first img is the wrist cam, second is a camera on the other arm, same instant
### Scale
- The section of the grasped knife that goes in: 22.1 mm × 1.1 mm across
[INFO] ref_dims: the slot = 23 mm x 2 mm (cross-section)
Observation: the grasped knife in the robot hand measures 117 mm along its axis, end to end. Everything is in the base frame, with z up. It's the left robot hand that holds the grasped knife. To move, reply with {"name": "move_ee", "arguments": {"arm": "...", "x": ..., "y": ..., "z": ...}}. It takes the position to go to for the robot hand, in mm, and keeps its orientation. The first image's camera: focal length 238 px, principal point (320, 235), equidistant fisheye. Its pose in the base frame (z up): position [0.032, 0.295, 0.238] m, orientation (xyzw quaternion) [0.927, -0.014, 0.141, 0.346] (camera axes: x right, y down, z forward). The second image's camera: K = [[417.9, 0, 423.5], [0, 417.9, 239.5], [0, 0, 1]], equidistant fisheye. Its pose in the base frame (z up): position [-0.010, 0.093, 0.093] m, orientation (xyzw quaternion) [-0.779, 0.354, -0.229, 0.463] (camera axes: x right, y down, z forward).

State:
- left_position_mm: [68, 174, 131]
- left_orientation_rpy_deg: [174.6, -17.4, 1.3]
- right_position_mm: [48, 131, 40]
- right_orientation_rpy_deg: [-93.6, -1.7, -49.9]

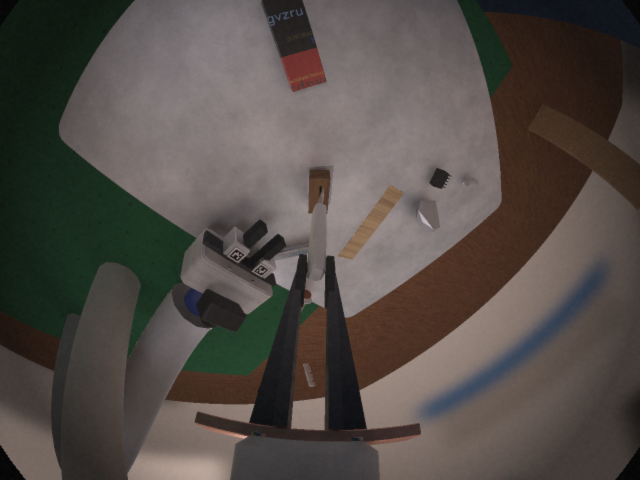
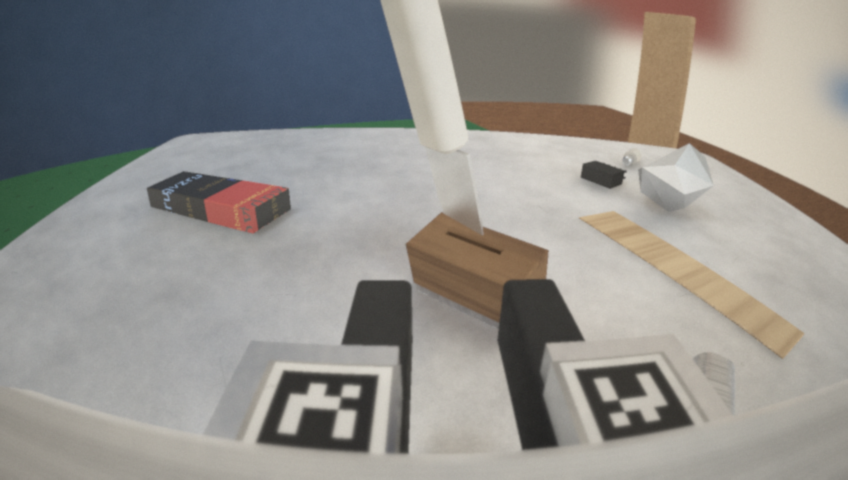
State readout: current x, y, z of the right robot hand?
[48, 131, 40]
